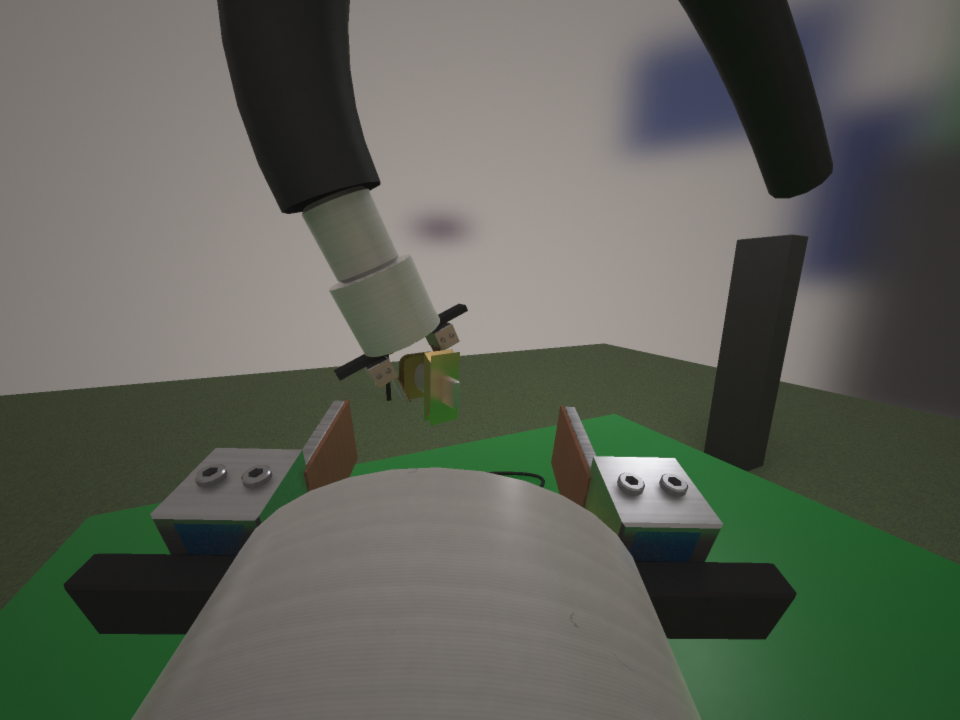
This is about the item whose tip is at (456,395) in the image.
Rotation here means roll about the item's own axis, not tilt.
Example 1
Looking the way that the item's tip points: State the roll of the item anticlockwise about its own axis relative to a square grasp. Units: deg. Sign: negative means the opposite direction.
25.3
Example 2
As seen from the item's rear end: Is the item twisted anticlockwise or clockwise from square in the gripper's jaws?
anticlockwise
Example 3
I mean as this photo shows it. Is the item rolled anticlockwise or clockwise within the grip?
clockwise
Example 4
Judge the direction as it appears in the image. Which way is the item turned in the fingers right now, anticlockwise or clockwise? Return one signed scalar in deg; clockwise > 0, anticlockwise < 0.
25.3
